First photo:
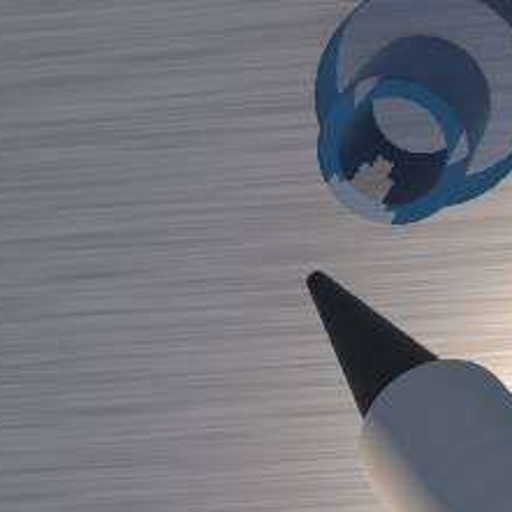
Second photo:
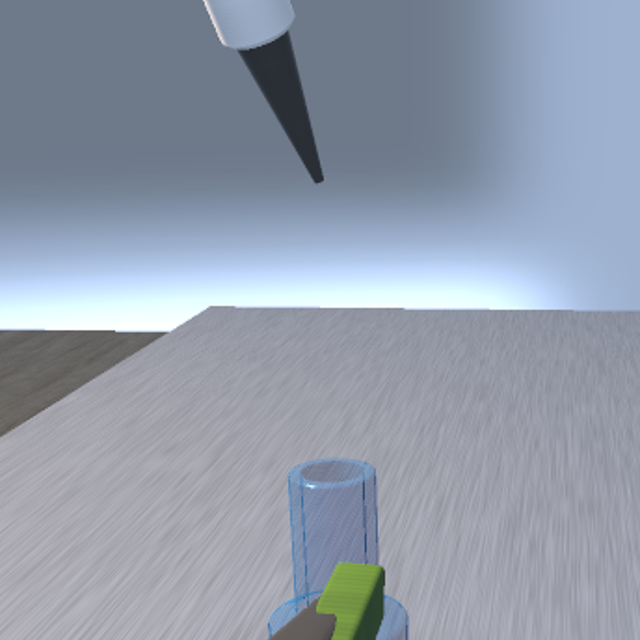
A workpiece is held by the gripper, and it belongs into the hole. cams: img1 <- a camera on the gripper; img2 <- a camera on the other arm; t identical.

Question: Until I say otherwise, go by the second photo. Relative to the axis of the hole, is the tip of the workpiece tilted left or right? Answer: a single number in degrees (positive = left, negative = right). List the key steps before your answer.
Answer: Tip at (319, 180)
30 mm back along its center line: (258, 30)
If it were straight, that would be at (311, 9)
The difference has a component of 52.2 px left
At about 5.74 px/mm, that's 52.2 / 5.74 = 9.1 mm
Its tail end leans asin(9.1 / 30) = 18° that way, so its tip points right
=> -18
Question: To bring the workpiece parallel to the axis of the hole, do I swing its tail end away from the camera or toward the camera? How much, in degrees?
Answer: Away, 24 degrees
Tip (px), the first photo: (316, 280)
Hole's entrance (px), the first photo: (391, 151)
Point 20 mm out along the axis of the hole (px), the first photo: (367, 189)
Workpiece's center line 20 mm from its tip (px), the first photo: (391, 376)
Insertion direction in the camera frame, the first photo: [0.11, -0.29, 0.95]
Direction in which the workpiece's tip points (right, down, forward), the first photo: [-0.37, -0.43, 0.83]
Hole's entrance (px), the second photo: (332, 471)
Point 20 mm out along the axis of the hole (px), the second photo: (327, 376)
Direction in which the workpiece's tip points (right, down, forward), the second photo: [0.27, 0.69, 0.67]
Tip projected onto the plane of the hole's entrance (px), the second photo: (331, 472)
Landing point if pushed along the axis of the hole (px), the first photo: (398, 149)
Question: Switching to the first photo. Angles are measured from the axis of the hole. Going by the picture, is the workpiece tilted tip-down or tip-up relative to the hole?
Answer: tip-up
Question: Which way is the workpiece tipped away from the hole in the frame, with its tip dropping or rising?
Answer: rising
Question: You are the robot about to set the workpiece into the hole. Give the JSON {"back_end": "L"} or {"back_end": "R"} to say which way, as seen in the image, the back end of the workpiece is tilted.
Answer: {"back_end": "R"}
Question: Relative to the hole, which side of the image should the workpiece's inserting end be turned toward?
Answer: Right
